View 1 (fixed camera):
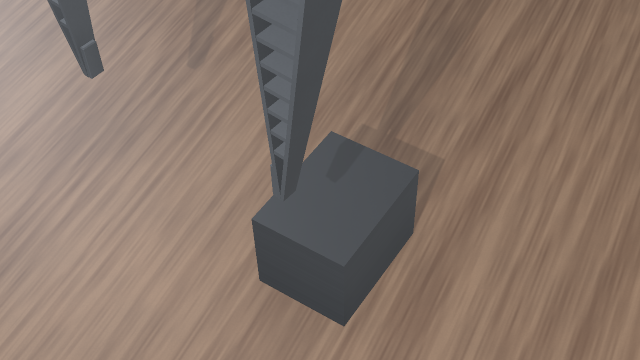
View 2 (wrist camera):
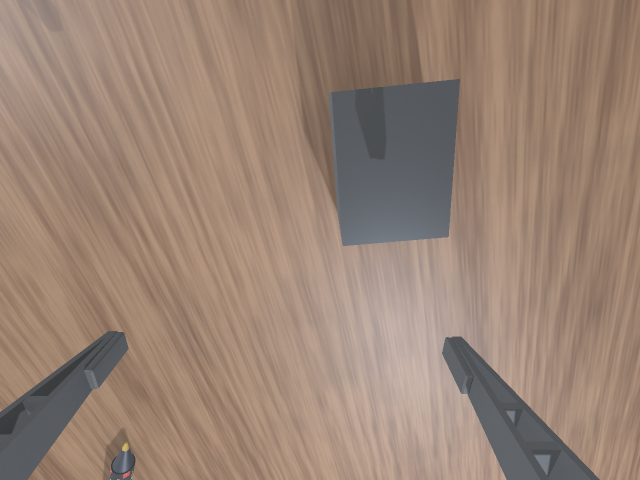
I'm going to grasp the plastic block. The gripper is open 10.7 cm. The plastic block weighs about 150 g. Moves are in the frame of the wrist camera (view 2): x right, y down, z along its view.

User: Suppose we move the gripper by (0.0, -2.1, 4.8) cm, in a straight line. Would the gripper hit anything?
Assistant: No

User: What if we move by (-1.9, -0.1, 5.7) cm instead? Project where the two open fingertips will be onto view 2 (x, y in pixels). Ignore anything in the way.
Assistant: (156, 304) and (364, 307)

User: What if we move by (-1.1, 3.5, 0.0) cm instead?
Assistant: (95, 443) and (411, 447)
